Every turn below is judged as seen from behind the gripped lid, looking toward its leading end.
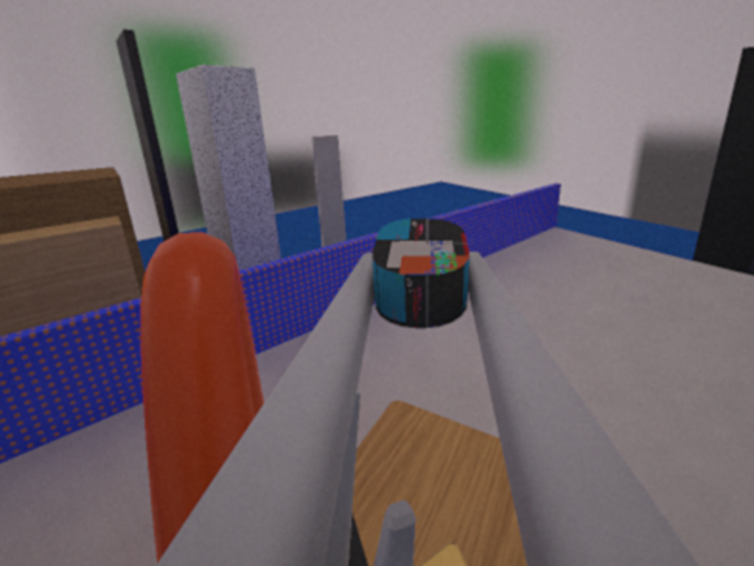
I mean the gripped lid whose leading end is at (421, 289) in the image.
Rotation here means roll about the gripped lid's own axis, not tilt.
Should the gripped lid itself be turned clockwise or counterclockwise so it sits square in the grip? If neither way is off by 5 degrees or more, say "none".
none
